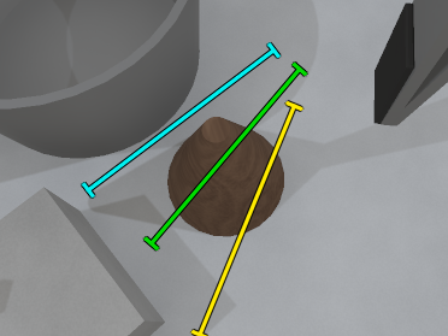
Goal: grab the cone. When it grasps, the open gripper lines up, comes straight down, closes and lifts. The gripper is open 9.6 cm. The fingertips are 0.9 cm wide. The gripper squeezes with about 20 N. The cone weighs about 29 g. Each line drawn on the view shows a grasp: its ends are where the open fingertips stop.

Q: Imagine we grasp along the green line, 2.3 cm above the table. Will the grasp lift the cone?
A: Yes
